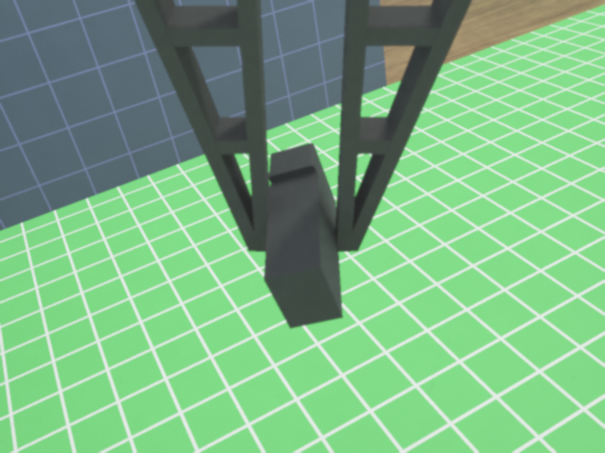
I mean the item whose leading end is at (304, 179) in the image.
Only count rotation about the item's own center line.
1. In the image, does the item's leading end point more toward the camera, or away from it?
away
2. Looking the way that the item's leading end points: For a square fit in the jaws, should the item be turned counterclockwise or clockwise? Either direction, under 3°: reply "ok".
clockwise
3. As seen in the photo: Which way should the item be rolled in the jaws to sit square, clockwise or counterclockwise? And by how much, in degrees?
clockwise, 18°
